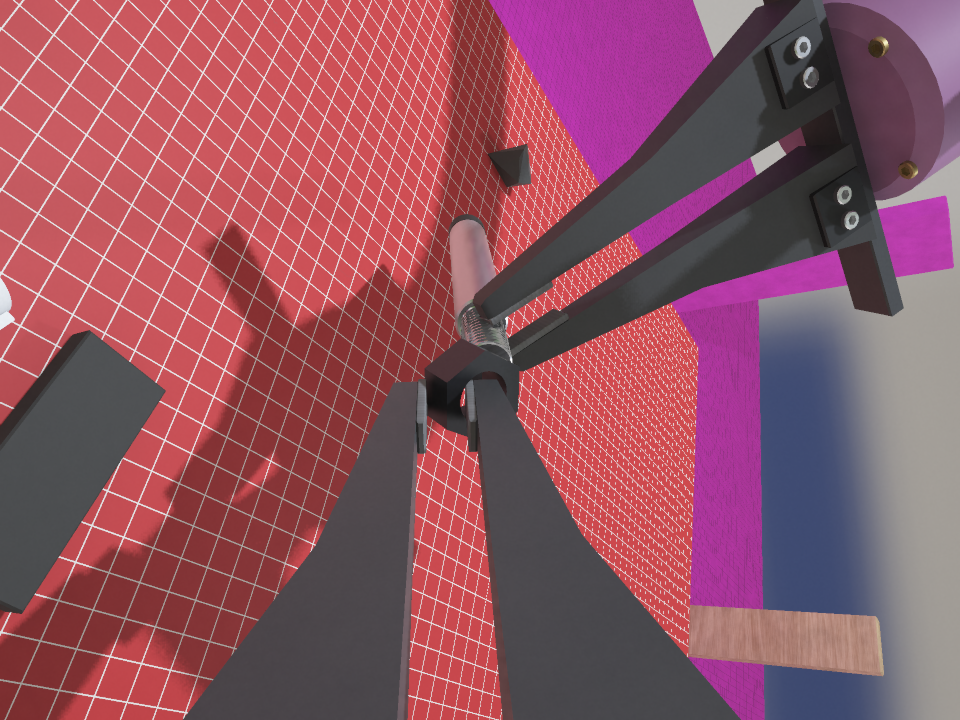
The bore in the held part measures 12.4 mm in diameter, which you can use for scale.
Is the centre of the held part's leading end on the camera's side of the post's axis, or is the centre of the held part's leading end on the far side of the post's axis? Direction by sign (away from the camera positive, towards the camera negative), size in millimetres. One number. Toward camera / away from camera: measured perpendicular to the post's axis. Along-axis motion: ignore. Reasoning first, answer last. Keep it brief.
Leading end at [460, 382], post at [488, 364]
Gap along the axis ≈ 5.1 mm
Pushed straight on, it lands at [459, 373]
Its miss has a component of 5.1 px away from the camera
Scale that way ≈ 3.78 px/mm
Offset = 5.1 / 3.78 = 1.3 mm
Answer: 1.3
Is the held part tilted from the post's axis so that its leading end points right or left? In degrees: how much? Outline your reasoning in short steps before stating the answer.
Leading end at [460, 382]
10 mm back along its center line: [483, 397]
If it were straight, that would be at [461, 402]
The difference has a component of 22.6 px right
At about 4.51 px/mm, that's 22.6 / 4.51 = 5.0 mm
Its rear end leans asin(5.0 / 10) = 30° that way, so its leading end points left
Answer: 30 degrees left
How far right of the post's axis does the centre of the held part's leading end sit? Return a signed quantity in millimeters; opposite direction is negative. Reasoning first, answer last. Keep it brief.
Leading end at [460, 382], post at [488, 364]
Gap along the axis ≈ 5.1 mm
Pushed straight on, it lands at [459, 373]
Its miss has a component of 30.0 px left
Scale that way ≈ 4.16 px/mm
Offset = 30.0 / 4.16 = 7.2 mm
Answer: -7.2
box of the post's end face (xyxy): [464, 343, 512, 386]
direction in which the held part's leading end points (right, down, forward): [-0.55, -0.30, 0.78]
